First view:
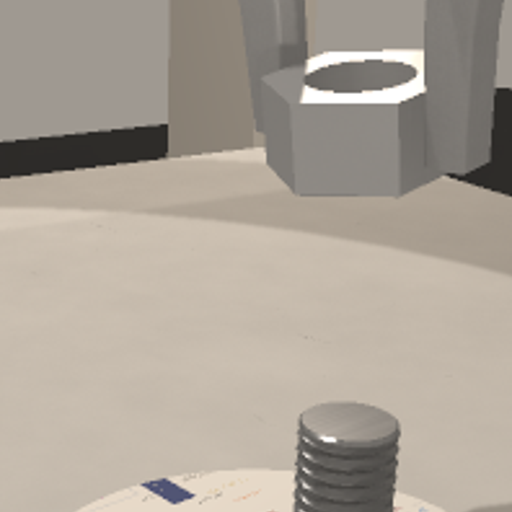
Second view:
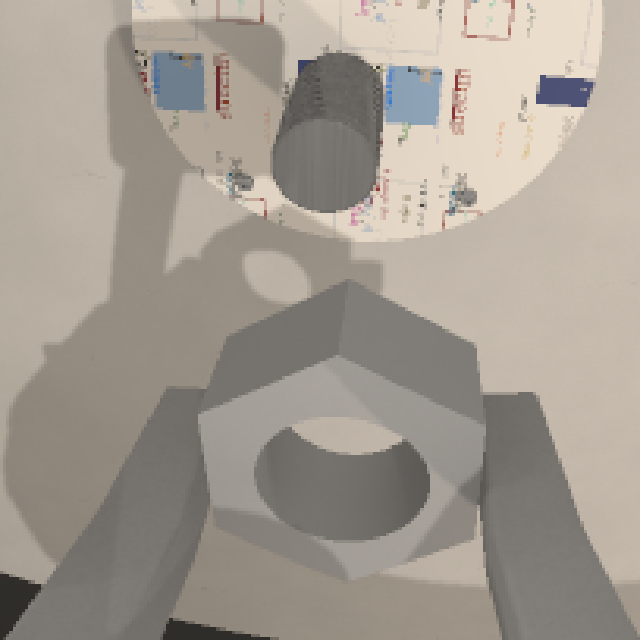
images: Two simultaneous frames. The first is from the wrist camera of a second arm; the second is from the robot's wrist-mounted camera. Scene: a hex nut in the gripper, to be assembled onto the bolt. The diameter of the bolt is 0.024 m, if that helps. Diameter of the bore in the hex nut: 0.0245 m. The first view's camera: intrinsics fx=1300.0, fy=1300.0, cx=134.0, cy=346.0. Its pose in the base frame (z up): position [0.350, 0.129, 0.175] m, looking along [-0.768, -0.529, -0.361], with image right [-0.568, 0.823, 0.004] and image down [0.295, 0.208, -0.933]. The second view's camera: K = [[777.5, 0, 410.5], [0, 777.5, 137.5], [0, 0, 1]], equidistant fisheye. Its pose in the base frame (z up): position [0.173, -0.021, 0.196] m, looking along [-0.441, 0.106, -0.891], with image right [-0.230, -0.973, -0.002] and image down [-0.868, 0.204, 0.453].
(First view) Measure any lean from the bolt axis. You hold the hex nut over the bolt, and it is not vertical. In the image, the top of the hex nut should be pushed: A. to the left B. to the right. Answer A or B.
B

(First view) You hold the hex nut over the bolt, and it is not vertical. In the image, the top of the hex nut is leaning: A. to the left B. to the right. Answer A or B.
A

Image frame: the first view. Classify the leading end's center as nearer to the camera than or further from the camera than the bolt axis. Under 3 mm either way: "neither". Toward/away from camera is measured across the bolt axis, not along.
Further

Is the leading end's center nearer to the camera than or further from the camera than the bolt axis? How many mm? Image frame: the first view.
Further, 14.0 mm

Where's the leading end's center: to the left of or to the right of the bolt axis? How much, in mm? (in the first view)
Left, 0.8 mm

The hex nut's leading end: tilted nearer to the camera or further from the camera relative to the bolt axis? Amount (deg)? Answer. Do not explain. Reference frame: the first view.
Further, 7 deg
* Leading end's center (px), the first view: (363, 165)
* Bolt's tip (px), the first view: (349, 420)
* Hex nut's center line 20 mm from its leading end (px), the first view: (360, 77)
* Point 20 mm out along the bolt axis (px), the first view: (354, 339)
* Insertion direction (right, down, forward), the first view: [0.00, 0.93, 0.36]
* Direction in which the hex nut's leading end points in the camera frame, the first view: [0.11, 0.88, 0.45]
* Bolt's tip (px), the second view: (323, 169)
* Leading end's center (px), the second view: (351, 397)
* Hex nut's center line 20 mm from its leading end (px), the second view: (341, 482)
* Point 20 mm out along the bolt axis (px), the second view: (313, 220)
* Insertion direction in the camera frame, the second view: [0.00, -0.45, 0.89]
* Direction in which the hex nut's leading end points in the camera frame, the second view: [0.00, -0.31, 0.95]
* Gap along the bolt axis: 56.3 mm
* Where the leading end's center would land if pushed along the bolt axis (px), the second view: (367, 211)
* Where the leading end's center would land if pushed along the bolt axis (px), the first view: (347, 396)
